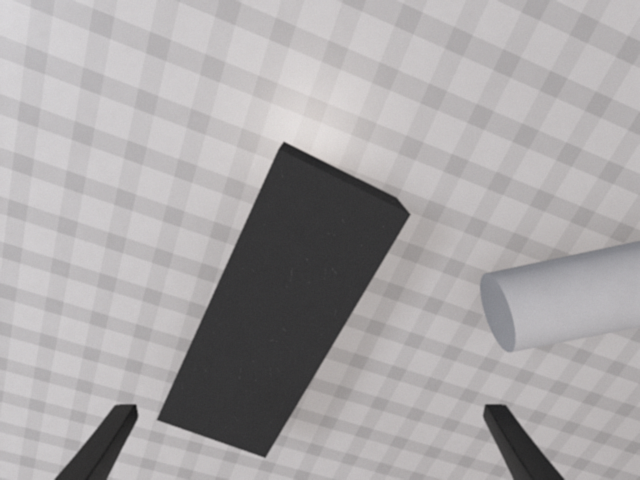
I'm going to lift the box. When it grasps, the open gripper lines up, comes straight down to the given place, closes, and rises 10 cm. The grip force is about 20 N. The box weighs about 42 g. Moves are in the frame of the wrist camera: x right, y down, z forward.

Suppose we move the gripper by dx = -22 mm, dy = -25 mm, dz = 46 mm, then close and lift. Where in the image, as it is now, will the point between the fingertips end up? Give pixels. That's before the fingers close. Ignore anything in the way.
[262, 306]

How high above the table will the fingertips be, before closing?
9 mm

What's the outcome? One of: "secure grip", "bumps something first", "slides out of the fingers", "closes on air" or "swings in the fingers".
secure grip
